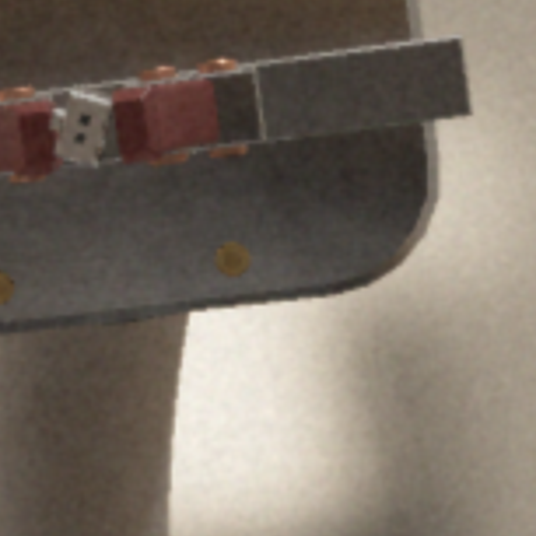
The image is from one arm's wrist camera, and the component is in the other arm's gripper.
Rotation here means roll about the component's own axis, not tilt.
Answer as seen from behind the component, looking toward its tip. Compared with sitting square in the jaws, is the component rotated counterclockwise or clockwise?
counterclockwise
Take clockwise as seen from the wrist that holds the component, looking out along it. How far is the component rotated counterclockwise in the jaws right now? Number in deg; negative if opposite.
22.5
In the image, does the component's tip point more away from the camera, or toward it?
toward
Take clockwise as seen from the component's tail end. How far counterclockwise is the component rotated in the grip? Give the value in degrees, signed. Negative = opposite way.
22.5
